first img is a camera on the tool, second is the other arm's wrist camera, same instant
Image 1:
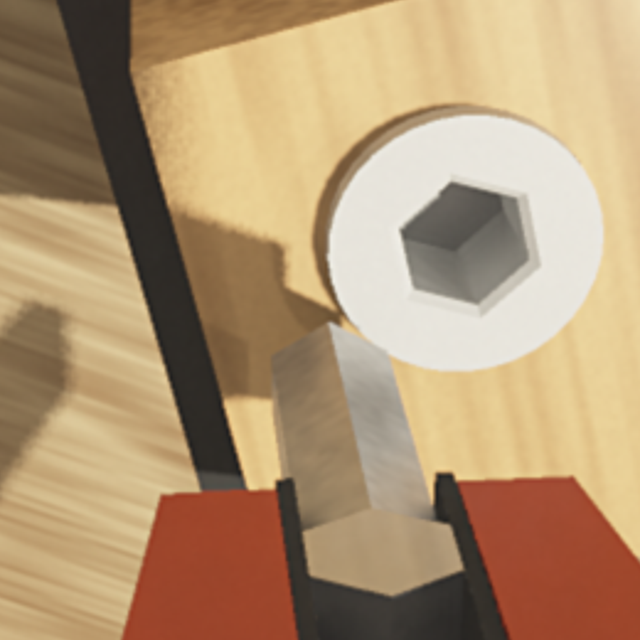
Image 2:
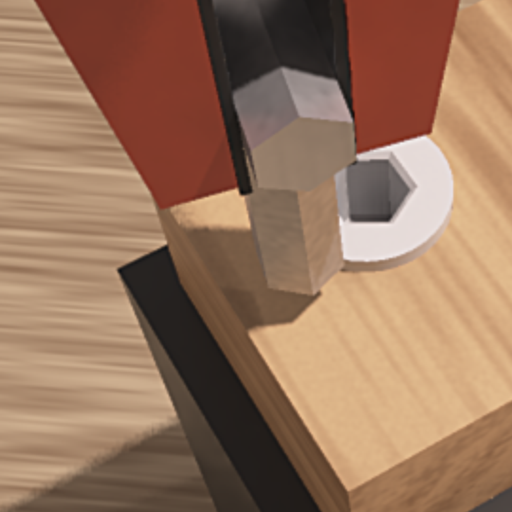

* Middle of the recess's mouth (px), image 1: (465, 247)
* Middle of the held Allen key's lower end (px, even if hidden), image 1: (328, 379)
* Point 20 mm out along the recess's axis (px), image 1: (518, 369)
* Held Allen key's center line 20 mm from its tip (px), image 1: (359, 521)
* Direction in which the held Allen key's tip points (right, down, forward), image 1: [0.01, -0.42, 0.91]
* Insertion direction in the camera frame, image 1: [0.01, -0.42, 0.91]
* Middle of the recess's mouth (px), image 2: (366, 187)
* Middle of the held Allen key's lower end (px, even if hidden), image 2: (300, 261)
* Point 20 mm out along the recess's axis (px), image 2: (357, 60)
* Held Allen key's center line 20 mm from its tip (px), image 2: (280, 138)
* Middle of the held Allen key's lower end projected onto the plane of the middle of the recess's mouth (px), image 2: (302, 275)
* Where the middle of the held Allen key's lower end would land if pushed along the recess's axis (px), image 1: (325, 364)

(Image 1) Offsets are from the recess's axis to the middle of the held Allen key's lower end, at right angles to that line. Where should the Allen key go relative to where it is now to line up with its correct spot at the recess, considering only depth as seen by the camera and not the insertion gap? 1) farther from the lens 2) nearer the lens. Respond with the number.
2

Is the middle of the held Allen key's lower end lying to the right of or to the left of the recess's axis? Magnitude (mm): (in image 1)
11.7 mm left

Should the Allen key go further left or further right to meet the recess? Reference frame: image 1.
right

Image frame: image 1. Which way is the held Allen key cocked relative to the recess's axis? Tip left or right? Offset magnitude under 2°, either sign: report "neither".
neither

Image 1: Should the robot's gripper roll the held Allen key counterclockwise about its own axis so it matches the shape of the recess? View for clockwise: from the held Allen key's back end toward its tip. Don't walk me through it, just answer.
Yes

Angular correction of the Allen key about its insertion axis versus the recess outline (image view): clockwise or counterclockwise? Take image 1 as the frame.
counterclockwise

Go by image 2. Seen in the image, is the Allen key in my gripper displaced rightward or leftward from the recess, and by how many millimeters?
Leftward, 7.8 mm

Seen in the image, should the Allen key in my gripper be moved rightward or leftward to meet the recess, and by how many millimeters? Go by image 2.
Rightward, 7.8 mm
